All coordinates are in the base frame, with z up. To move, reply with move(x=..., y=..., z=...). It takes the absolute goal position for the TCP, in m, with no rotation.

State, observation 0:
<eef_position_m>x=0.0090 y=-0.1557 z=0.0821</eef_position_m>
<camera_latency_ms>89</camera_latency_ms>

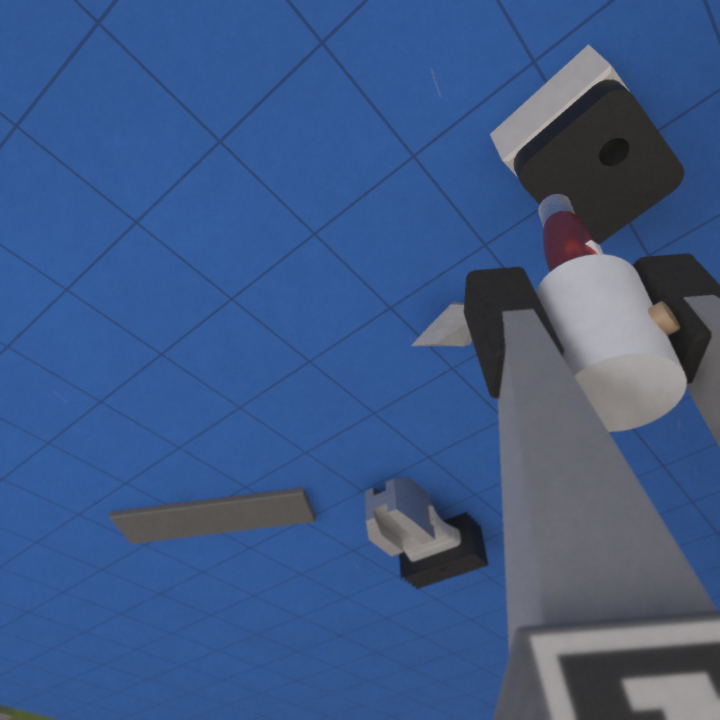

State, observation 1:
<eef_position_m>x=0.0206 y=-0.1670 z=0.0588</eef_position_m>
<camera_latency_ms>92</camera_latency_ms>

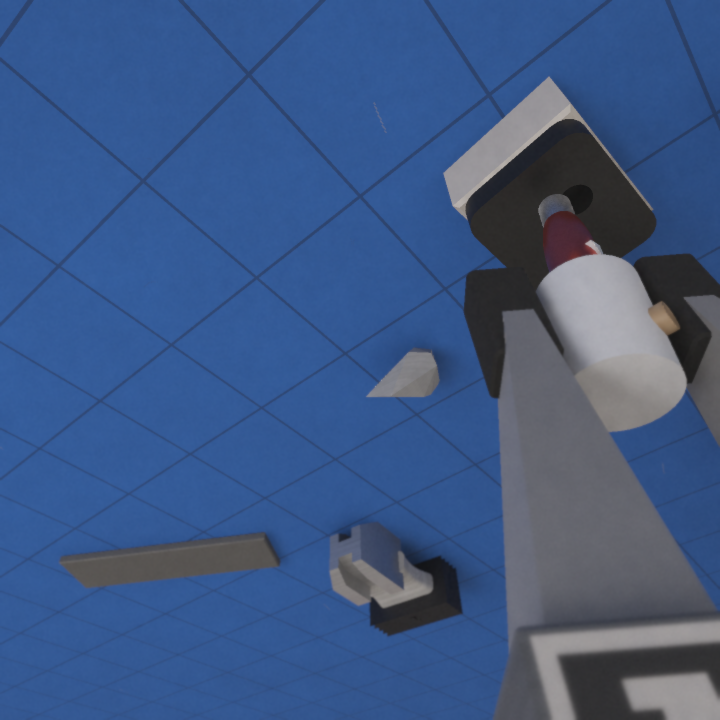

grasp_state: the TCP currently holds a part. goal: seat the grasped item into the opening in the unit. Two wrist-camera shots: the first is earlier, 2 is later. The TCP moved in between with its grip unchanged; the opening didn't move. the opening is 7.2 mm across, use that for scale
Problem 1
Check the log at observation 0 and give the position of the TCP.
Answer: x=0.0090 y=-0.1557 z=0.0821
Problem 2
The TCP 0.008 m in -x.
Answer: move(x=0.0126, y=-0.1670, z=0.0588)
